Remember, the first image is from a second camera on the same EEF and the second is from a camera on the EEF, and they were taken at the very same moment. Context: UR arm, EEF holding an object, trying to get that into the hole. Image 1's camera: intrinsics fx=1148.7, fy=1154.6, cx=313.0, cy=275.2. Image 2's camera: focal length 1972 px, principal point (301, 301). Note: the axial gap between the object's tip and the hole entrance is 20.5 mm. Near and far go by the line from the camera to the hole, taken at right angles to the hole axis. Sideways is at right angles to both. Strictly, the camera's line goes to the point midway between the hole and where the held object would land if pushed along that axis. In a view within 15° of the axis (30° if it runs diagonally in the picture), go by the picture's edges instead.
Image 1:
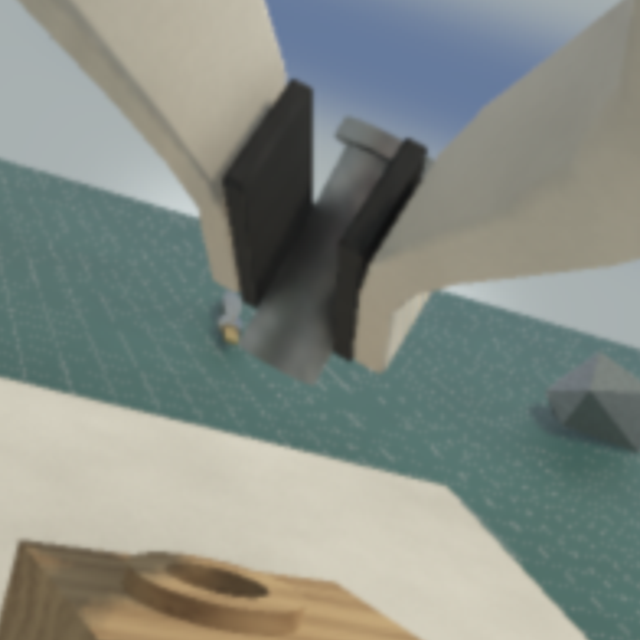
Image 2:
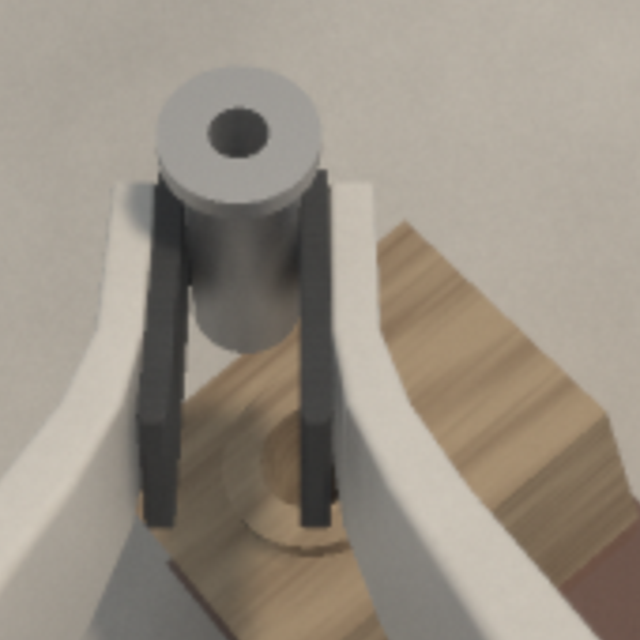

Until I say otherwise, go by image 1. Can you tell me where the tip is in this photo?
(276, 364)

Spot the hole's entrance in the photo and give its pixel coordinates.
(217, 580)

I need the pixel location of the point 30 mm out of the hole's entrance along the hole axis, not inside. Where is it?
(295, 265)

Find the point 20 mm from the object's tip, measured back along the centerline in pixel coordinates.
(375, 182)

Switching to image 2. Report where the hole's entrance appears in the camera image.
(316, 455)

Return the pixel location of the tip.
(246, 306)

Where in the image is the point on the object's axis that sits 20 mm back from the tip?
(240, 165)

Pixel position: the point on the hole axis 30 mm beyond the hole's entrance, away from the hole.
(212, 286)

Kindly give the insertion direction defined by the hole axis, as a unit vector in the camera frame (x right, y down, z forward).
[0.26, 0.48, 0.84]

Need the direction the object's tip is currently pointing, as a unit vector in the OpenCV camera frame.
[0.00, 0.50, 0.87]

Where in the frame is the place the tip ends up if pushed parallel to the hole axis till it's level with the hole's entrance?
(313, 418)

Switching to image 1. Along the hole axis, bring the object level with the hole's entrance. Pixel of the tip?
(224, 573)

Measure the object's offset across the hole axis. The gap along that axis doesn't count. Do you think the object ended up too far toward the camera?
No

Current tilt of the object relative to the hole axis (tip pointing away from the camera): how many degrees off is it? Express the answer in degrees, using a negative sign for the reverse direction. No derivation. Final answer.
3

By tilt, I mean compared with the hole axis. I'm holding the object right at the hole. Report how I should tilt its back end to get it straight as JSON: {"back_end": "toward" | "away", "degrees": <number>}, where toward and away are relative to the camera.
{"back_end": "away", "degrees": 3}

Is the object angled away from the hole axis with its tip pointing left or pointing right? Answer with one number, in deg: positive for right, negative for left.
-15

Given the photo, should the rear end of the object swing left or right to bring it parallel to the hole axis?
Left

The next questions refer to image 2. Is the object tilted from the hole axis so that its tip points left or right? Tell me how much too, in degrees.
Left, 13°
